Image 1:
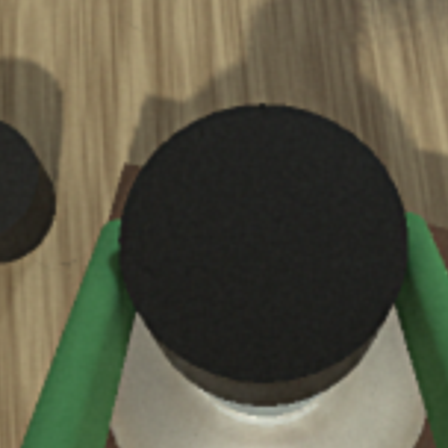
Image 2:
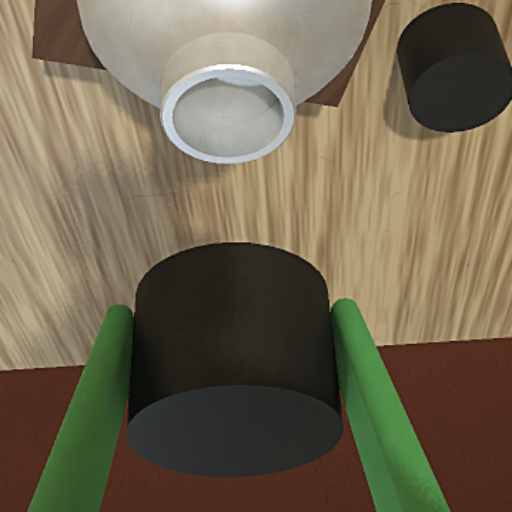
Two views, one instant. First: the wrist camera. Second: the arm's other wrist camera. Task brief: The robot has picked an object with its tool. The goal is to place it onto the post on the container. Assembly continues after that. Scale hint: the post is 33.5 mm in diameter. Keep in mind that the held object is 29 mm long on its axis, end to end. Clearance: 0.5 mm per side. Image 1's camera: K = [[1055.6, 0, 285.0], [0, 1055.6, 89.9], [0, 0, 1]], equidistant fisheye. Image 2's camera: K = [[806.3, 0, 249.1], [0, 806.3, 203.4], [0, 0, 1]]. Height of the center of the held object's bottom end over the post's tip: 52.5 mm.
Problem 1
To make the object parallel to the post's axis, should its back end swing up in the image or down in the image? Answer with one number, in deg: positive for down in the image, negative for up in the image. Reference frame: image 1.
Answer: 0
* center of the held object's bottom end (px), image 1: (264, 286)
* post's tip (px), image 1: (265, 340)
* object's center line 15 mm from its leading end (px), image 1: (264, 263)
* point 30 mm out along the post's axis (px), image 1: (264, 312)
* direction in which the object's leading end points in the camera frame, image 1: [-0.01, 0.40, 0.92]
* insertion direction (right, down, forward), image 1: [-0.01, 0.40, 0.92]
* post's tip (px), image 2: (228, 119)
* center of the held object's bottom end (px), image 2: (232, 299)
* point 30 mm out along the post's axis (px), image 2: (230, 213)
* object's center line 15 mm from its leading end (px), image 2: (233, 365)
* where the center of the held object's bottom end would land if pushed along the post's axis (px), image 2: (227, 118)
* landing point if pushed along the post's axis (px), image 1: (266, 341)
